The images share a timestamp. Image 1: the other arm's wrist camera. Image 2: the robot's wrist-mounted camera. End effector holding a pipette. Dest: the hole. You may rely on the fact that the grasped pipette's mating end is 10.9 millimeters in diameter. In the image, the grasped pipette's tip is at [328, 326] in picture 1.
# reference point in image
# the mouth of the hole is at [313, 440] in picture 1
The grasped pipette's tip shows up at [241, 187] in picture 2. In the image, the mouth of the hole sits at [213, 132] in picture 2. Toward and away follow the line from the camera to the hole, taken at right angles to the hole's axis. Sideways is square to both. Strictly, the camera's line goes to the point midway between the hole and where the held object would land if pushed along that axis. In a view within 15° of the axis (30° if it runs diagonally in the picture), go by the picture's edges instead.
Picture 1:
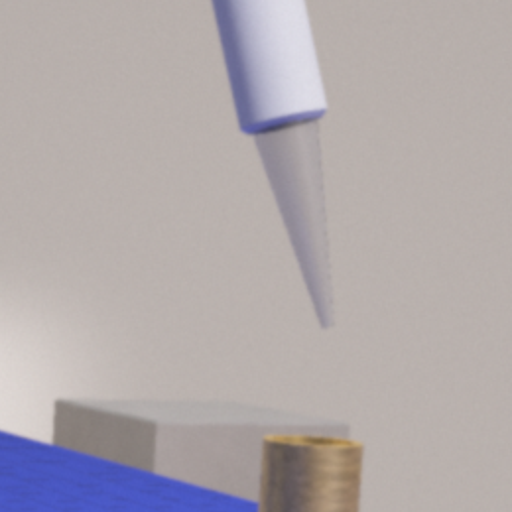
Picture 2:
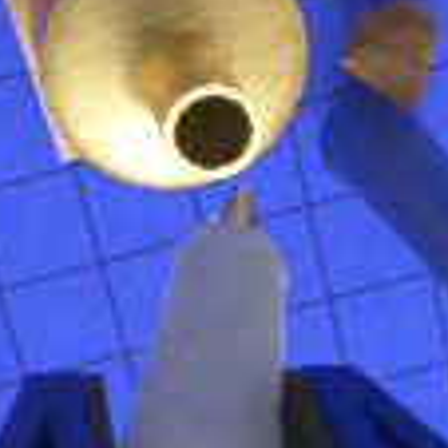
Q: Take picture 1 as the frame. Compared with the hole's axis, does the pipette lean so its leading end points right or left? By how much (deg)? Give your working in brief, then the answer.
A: Leading end at [328, 326]
50 mm back along its center line: [261, 21]
If it were straight, that would be at [349, 13]
The difference has a component of 86.7 px left
At about 6.26 px/mm, that's 86.7 / 6.26 = 13.8 mm
Its back end leans asin(13.8 / 50) = 16° that way, so its leading end points right
Answer: right, 16°
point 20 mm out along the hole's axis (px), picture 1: [321, 319]
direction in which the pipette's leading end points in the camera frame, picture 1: [0.22, 0.97, 0.10]
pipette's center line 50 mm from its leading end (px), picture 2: [220, 328]
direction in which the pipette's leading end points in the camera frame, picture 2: [0.23, -0.18, 0.96]
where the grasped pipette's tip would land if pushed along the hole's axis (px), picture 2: [216, 142]
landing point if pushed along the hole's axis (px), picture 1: [320, 441]
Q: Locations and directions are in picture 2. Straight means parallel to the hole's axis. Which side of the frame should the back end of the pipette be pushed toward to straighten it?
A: Right
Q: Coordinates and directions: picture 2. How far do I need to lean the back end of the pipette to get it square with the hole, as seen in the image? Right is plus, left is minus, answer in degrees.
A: 11°
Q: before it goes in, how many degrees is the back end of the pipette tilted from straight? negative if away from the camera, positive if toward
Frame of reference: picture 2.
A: +12°
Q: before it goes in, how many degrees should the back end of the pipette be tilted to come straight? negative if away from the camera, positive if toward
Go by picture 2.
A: -12°
